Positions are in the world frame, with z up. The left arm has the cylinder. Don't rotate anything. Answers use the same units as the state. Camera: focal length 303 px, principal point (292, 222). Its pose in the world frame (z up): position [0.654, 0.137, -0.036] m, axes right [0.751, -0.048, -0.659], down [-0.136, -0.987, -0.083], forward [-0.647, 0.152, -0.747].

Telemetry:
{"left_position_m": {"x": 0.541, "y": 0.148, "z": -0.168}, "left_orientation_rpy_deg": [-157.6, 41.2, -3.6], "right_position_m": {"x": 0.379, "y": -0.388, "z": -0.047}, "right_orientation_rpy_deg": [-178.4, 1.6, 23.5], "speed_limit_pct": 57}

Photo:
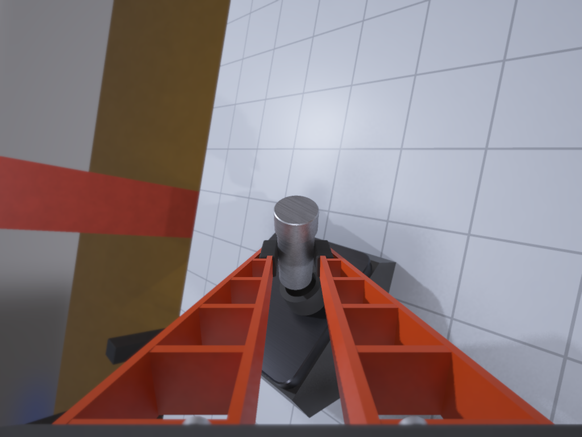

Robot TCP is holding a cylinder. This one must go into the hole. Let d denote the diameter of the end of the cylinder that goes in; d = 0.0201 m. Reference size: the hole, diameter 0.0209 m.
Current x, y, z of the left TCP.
{"x": 0.541, "y": 0.148, "z": -0.168}
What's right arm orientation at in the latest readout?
[-178.4, 1.6, 23.5]
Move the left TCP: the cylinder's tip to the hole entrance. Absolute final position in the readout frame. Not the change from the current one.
{"x": 0.539, "y": 0.144, "z": -0.175}
